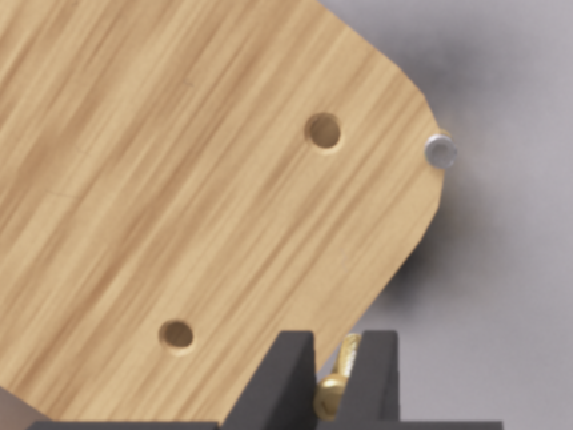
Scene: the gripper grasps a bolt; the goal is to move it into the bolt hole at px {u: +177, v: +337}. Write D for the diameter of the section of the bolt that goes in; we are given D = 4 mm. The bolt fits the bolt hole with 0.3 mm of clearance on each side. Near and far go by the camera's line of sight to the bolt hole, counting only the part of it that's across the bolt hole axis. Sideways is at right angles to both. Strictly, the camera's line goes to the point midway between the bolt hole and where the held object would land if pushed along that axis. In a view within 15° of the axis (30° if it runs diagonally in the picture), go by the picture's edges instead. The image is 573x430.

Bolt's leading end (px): (354, 345)
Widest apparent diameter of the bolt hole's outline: 31 px
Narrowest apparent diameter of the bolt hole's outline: 28 px
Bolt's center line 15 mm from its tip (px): (344, 378)
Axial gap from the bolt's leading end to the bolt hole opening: 1.1 mm
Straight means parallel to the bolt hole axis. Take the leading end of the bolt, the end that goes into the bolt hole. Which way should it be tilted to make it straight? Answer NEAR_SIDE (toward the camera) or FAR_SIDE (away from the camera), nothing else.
FAR_SIDE
